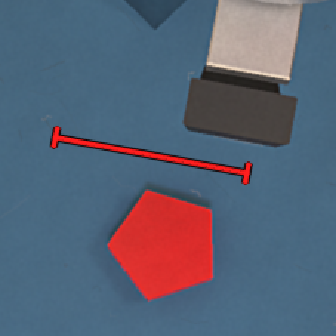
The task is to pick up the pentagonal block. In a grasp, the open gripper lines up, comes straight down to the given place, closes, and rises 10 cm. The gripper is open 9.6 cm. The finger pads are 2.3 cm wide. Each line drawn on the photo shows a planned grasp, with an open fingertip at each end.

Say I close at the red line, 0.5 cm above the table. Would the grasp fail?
Yes.
